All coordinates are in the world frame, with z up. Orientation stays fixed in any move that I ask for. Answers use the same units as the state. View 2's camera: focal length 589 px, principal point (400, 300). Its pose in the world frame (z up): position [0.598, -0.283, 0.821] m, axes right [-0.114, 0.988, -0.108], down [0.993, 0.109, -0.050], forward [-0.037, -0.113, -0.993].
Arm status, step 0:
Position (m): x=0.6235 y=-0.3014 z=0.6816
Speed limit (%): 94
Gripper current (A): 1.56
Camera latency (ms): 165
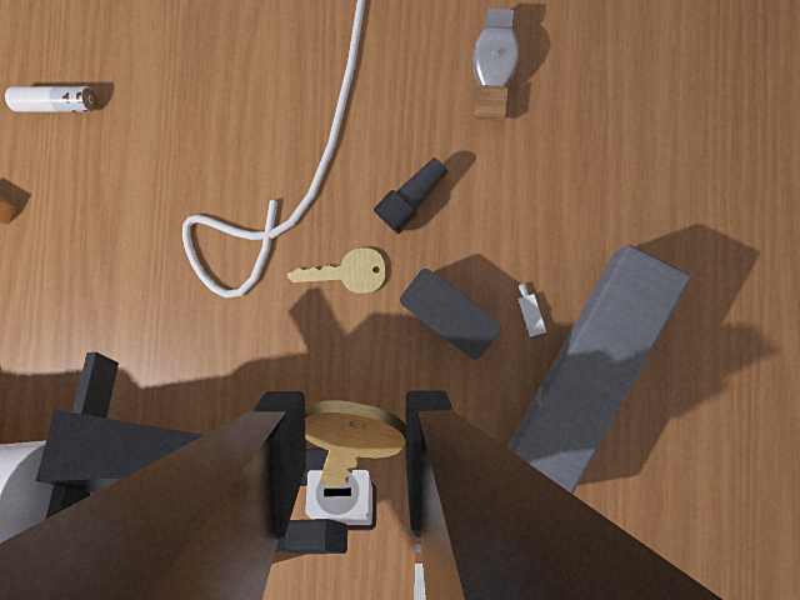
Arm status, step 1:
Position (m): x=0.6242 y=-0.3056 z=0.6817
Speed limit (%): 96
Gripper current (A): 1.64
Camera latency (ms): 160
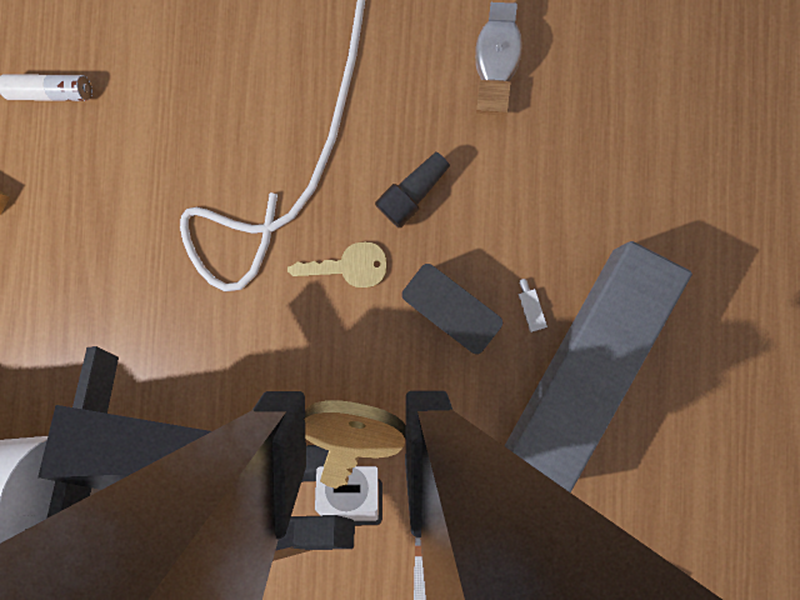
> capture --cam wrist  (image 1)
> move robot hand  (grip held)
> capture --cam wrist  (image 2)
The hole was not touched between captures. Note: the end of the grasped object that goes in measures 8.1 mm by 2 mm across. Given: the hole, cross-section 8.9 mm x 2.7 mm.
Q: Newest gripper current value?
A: 1.64 A
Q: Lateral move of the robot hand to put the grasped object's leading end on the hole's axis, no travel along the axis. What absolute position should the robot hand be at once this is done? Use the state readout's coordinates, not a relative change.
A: x=0.6231 y=-0.3025 z=0.6809
